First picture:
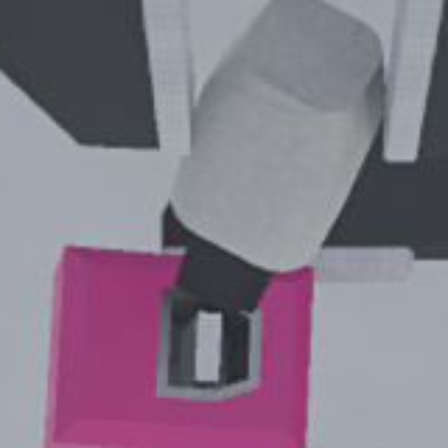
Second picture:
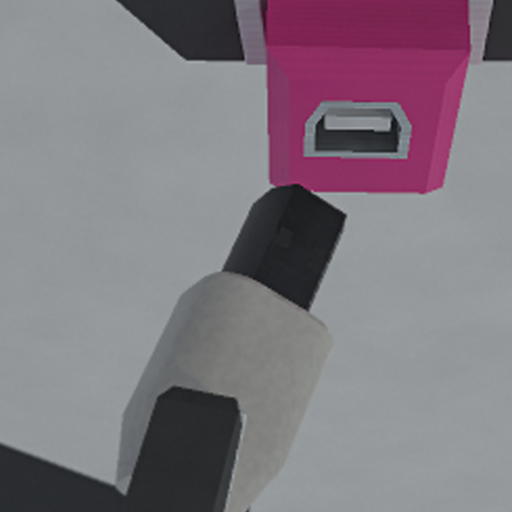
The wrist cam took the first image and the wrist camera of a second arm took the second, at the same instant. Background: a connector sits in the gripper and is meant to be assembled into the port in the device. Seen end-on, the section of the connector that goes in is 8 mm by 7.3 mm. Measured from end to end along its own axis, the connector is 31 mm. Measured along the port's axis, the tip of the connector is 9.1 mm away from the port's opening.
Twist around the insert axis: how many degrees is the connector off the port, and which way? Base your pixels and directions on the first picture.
27°, clockwise

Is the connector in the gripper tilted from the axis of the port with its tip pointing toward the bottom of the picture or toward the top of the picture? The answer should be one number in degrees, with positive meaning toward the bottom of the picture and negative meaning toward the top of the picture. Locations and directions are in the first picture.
20

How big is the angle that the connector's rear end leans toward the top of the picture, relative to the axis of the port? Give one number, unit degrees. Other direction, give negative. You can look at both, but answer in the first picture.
20

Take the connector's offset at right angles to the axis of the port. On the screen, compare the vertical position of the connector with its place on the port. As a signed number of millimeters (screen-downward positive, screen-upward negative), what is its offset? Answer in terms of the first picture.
-5 mm

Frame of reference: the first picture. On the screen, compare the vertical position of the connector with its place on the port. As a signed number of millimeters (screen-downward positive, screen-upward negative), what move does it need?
+5 mm

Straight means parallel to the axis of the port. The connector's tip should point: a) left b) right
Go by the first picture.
b

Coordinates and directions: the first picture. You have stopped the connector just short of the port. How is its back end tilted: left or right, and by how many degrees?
Right, 2°
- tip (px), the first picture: (229,273)
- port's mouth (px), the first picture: (209,345)
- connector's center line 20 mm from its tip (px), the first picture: (280,138)
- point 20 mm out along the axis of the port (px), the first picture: (248,306)
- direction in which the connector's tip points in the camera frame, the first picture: [-0.22, 0.43, 0.88]
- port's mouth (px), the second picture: (357,130)
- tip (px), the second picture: (305,210)
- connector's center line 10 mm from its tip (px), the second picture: (266,298)
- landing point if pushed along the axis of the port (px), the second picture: (306,128)
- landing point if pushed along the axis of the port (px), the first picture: (212,292)
